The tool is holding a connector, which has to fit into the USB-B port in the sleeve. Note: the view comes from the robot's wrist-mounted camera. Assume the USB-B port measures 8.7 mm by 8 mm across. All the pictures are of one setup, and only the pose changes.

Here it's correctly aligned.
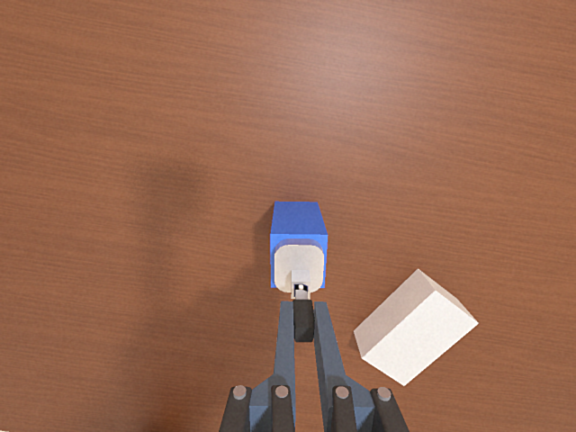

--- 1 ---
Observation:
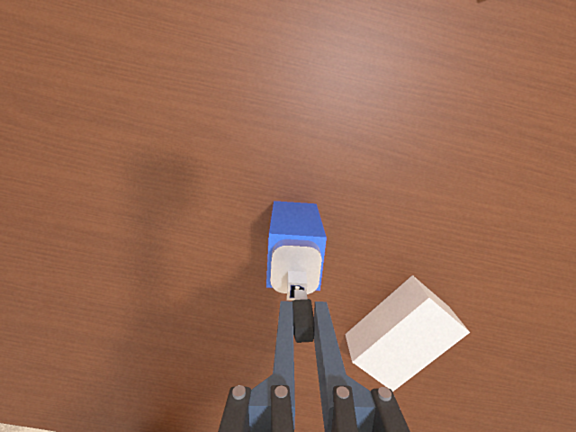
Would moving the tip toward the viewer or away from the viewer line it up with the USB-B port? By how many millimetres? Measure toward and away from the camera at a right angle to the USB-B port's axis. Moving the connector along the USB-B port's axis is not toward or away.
Away, 0.2 mm
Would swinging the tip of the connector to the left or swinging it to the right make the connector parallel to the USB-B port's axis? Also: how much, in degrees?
Right, 0.8°

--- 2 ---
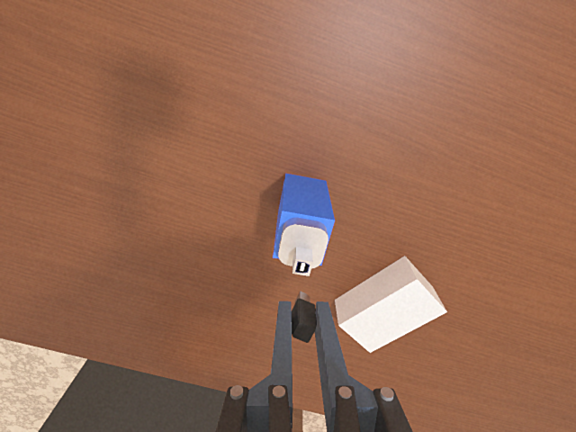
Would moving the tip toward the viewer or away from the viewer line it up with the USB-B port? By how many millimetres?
Toward, 2.5 mm
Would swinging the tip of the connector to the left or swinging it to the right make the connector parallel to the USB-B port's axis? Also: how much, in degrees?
Right, 0.4°

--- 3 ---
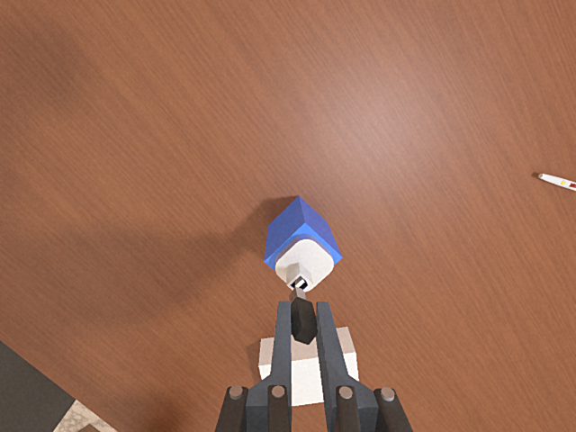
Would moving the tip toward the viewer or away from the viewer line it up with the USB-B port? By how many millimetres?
Away, 1.9 mm
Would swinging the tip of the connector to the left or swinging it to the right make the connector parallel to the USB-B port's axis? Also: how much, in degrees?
Right, 3.8°

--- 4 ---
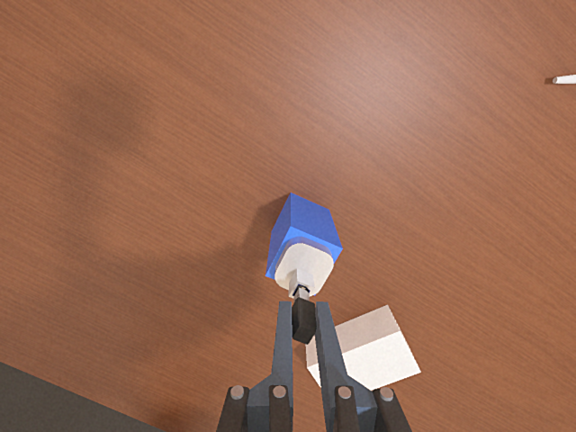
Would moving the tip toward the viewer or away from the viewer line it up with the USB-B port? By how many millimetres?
Toward, 0.1 mm
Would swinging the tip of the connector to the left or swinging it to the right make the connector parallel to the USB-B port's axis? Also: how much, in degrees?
Left, 0.2°

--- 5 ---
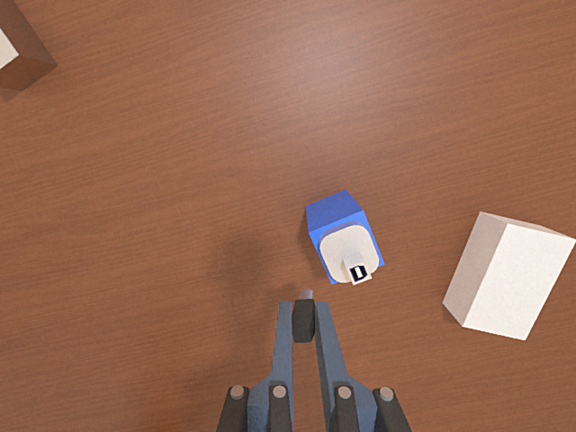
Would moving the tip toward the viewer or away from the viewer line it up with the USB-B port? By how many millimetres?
Toward, 6.1 mm
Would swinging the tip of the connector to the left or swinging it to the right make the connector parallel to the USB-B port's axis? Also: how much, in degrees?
Left, 8.1°

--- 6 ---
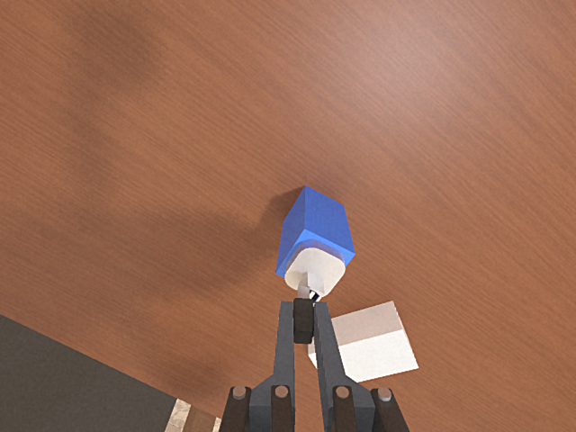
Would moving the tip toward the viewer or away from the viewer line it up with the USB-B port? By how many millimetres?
Away, 5.2 mm
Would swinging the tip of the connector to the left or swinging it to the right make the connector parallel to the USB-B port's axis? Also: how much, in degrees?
Right, 0.4°

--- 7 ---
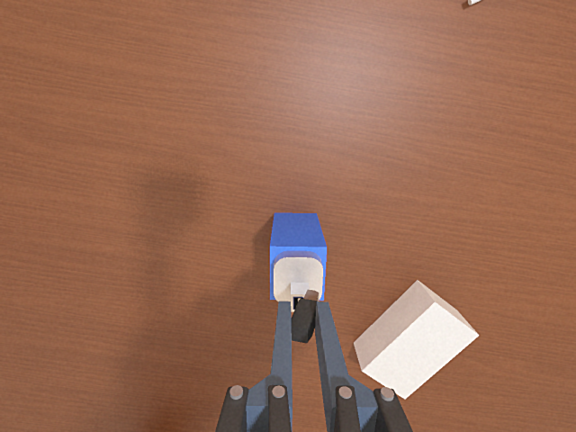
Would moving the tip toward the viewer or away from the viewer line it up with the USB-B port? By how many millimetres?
Away, 7.1 mm
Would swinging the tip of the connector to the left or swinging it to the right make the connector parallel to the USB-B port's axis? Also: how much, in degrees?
Left, 16.8°
